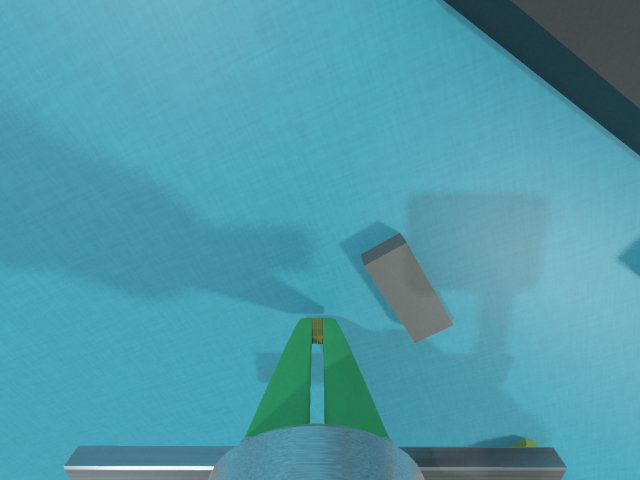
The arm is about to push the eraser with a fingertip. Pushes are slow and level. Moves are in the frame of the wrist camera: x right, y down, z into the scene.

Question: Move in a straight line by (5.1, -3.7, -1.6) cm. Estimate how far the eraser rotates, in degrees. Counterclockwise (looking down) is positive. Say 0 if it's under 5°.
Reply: -61
